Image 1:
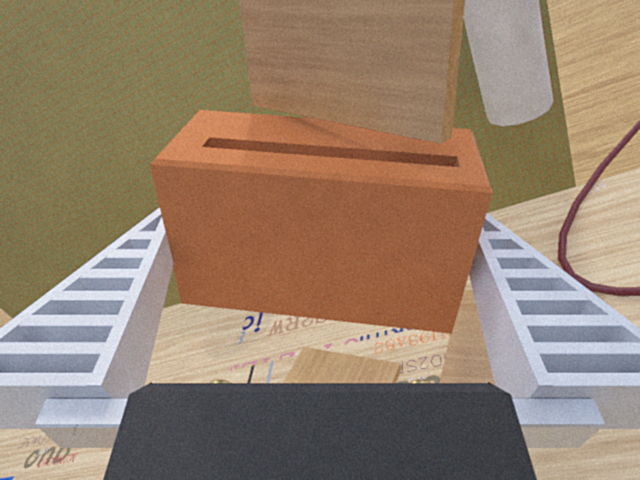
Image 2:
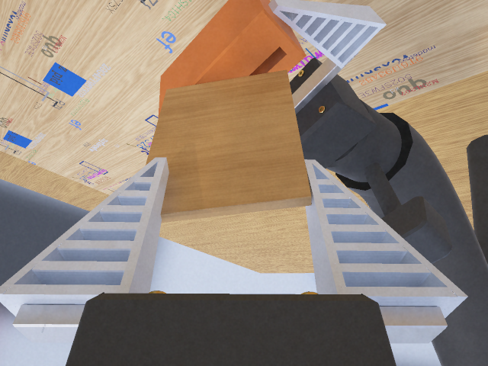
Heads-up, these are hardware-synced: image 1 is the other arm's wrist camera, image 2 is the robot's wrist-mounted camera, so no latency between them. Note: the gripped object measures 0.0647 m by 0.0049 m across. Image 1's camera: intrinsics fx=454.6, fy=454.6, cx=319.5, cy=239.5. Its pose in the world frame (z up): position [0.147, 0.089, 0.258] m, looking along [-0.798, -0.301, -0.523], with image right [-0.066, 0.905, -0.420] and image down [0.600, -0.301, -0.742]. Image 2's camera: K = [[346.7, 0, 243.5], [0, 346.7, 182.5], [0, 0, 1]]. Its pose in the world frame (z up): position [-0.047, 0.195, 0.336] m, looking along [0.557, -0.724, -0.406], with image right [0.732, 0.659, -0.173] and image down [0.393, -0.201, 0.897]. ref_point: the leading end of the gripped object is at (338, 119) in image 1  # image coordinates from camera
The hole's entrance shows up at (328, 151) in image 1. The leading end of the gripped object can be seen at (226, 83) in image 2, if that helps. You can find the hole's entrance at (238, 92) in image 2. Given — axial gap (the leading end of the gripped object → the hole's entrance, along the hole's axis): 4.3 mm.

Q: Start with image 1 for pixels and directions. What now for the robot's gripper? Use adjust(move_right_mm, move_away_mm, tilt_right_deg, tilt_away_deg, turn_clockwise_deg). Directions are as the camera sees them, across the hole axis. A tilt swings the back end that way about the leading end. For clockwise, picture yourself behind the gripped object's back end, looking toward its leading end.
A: adjust(-2.1, -10.7, 4, -6, -34)
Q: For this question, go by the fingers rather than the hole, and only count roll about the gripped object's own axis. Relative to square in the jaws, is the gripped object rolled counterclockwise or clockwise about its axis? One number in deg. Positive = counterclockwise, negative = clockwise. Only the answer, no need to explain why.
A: 11
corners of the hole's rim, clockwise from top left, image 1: (209, 137), (457, 156), (460, 167), (201, 147)
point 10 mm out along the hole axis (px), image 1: (330, 114)
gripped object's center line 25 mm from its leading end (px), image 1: (334, 18)
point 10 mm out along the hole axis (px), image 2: (240, 102)
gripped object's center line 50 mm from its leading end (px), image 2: (223, 143)
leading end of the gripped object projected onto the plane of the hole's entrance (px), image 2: (225, 79)
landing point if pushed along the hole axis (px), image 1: (337, 134)
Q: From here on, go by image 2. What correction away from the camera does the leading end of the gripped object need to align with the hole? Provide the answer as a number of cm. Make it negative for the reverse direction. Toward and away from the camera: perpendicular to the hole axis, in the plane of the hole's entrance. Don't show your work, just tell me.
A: 0.96
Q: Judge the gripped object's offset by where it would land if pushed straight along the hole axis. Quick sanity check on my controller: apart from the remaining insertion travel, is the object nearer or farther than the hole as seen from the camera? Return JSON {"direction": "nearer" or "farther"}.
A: {"direction": "nearer"}
